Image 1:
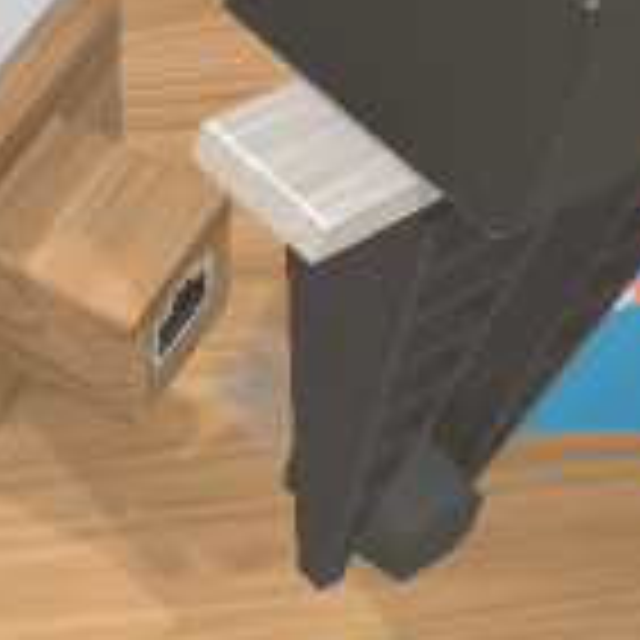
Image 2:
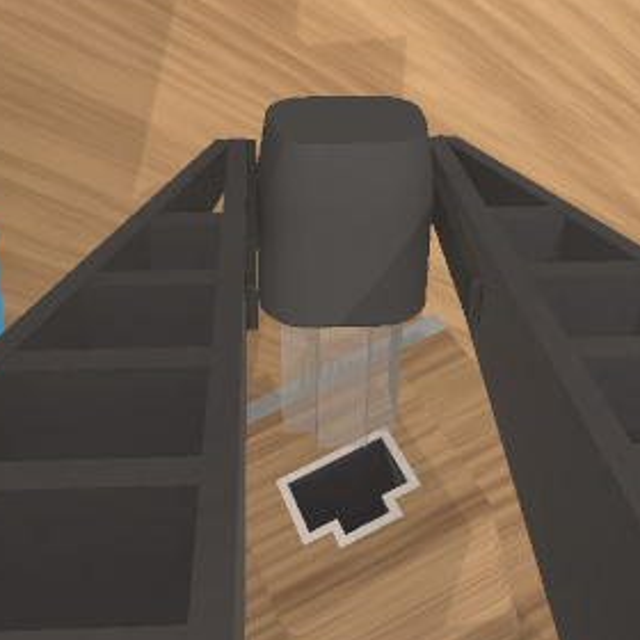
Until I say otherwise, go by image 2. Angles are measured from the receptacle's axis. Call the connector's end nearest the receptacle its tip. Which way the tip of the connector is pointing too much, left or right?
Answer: It points too much to the left.
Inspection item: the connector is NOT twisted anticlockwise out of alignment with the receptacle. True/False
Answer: True
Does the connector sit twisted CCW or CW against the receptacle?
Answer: It sits twisted 18° CW.
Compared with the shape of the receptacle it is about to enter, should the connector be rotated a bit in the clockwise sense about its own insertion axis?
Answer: No
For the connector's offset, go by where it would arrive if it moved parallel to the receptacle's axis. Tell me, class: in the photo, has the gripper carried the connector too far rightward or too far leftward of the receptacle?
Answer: It has carried it too far rightward.
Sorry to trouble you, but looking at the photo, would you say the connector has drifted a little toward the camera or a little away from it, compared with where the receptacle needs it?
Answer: away
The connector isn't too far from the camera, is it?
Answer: Yes, it is.
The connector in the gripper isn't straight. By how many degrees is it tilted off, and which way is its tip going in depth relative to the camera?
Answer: 5°, tip toward the camera
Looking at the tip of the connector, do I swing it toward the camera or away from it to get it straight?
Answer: Away
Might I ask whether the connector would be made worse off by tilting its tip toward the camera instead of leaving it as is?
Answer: Yes
